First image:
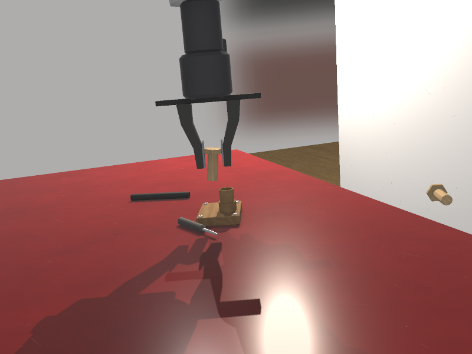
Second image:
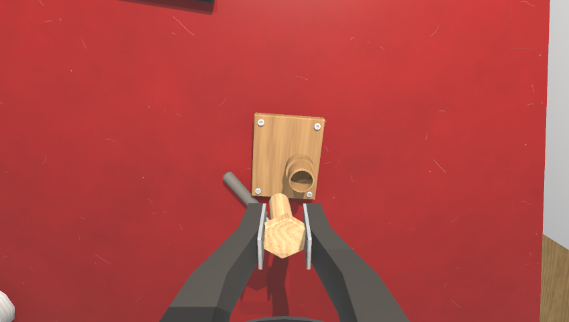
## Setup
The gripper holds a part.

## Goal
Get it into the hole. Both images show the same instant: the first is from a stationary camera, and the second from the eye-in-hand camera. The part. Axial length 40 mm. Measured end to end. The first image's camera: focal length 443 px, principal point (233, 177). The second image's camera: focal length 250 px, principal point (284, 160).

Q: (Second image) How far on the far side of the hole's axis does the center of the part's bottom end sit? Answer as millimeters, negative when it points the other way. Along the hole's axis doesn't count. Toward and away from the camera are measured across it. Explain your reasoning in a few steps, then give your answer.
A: The second image: tip at (279, 202), hole at (301, 181)
The first image: tip at (212, 180), hole at (226, 188)
Let g be the gap along the axis, d the offset away from the second image's camera, and s the offset to the right in the second image
s ≈ -16.2 mm
In the second image it looks 11.5 mm out along the axis: 0.41 g + 0.91 d + 0.1 s = 11.5
In the first image it looks 12.4 mm out along the axis: 0.97 g - 0.23 d + 0.01 s = 12.4
Solving: g = 14.8 mm, d = 7.8 mm
Answer: 7.8
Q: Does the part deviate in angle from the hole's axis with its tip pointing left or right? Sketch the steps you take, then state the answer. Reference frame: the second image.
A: Tip at (279, 202)
30 mm back along its center line: (283, 228)
If it were straight, that would be at (277, 229)
The difference has a component of 5.4 px right
At about 1.82 px/mm, that's 5.4 / 1.82 = 3.0 mm
Its back end leans asin(3.0 / 30) = 6° that way, so its tip points left
Answer: left
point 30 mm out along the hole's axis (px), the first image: (224, 165)
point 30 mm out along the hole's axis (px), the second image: (305, 201)
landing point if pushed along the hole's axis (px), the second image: (279, 192)
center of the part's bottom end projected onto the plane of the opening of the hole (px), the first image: (213, 191)
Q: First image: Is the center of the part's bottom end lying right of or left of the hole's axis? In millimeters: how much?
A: left, 16.0 mm
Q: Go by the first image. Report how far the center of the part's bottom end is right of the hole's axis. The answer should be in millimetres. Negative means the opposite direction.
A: -16.0
